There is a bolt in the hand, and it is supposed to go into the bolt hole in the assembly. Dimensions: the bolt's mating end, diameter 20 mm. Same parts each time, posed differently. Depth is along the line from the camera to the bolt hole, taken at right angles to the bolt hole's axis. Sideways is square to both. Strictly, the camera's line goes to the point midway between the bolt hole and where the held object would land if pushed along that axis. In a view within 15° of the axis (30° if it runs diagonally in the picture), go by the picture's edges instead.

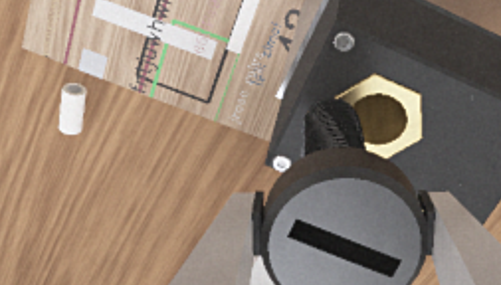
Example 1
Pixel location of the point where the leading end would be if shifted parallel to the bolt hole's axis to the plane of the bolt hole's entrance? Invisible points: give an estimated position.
[332, 113]

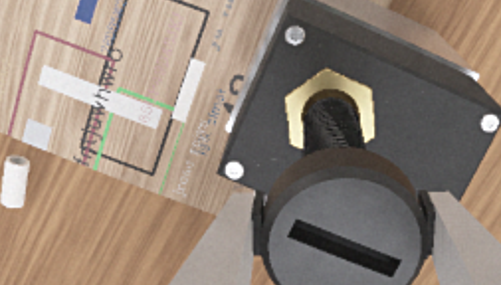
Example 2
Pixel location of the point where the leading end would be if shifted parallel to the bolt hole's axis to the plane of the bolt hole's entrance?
[330, 117]

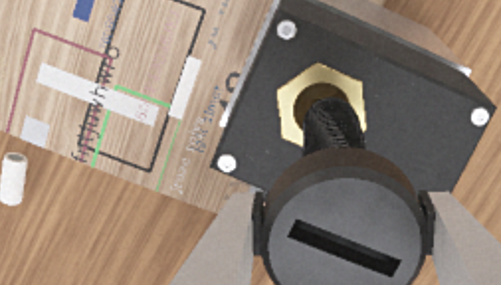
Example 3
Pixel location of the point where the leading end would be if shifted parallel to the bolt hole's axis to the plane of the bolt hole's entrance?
[330, 114]

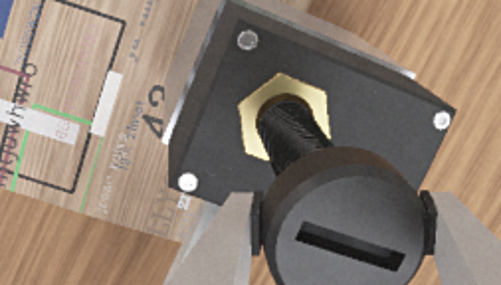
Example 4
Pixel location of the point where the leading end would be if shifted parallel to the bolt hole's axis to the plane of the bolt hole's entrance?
[284, 123]

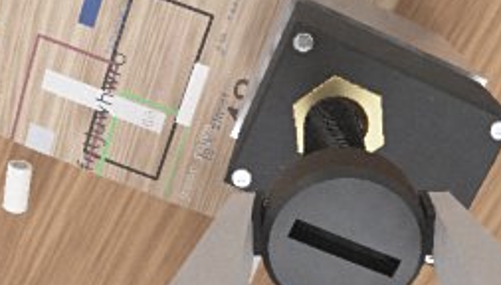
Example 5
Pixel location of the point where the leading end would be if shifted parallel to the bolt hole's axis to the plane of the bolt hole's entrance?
[331, 119]

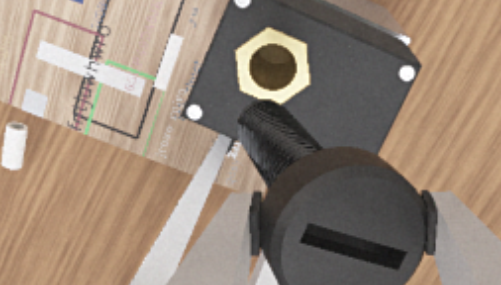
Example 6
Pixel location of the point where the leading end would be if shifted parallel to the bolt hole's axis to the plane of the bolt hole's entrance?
[272, 79]
